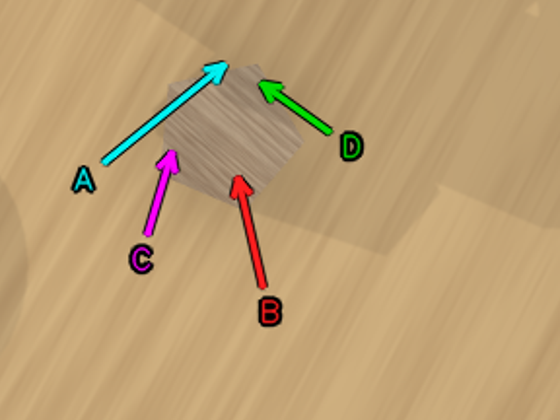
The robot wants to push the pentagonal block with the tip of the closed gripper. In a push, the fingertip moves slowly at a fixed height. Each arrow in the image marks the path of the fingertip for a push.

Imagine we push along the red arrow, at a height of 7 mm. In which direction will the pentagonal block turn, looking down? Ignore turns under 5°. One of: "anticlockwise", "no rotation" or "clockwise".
no rotation
